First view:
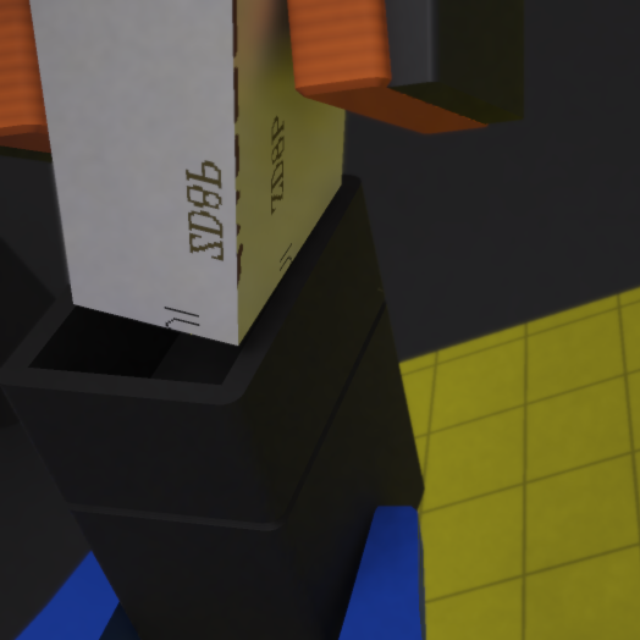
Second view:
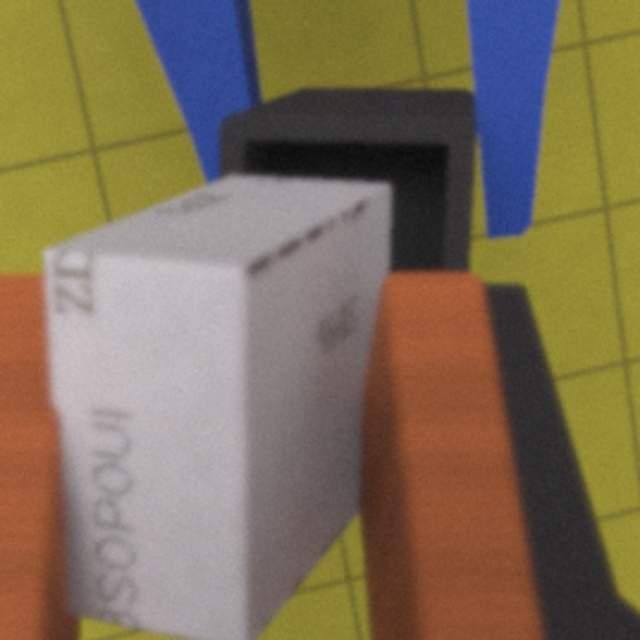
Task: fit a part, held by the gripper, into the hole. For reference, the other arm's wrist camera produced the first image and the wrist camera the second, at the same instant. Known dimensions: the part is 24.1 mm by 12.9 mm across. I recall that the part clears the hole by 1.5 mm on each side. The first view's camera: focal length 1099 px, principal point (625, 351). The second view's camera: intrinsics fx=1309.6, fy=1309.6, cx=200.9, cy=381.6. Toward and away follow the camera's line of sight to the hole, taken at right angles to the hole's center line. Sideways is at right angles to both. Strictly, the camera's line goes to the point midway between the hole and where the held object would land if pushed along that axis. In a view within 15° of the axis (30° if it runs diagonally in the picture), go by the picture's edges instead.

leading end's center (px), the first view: (220, 242)
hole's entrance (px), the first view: (197, 268)
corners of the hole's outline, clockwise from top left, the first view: (178, 175), (337, 186), (221, 385), (27, 367)
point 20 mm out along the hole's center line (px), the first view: (123, 55)
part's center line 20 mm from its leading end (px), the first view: (214, 27)
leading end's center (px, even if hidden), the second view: (309, 330)
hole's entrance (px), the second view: (340, 311)
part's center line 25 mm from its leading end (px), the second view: (176, 431)
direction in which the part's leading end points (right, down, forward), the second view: [0.41, -0.29, 0.87]
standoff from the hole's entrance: 2 mm
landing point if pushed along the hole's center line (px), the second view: (312, 324)
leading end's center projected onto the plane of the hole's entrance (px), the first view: (227, 262)
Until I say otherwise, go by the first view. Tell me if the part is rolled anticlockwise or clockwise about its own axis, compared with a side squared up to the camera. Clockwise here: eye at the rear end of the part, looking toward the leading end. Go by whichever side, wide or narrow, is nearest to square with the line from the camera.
clockwise
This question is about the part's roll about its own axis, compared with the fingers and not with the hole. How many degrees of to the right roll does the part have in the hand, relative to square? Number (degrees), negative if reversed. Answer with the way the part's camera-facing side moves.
1
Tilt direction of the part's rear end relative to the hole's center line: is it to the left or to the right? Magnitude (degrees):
right, 12 degrees
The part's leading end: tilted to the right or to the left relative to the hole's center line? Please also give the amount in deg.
left, 12 degrees
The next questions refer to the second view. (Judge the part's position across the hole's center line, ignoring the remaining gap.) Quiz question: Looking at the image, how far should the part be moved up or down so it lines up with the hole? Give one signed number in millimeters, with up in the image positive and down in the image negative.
+1 mm
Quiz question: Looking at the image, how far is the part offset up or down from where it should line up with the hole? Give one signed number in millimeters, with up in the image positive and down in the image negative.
-1 mm
